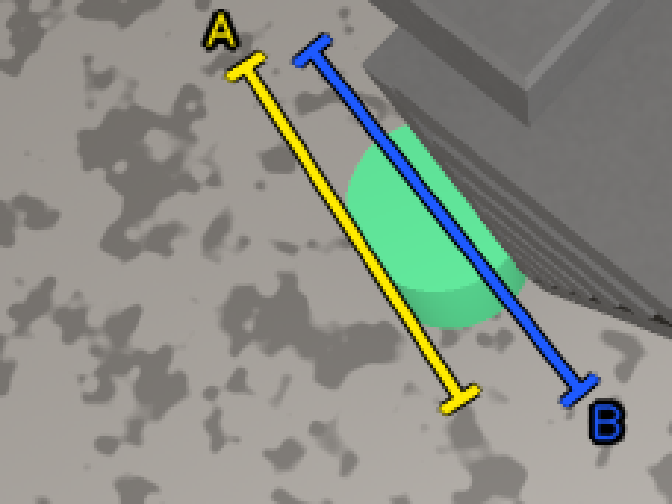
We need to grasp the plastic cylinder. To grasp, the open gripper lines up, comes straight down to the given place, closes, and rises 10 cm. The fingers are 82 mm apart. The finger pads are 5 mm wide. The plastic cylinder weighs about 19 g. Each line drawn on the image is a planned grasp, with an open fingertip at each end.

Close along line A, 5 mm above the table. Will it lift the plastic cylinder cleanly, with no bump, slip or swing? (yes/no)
no
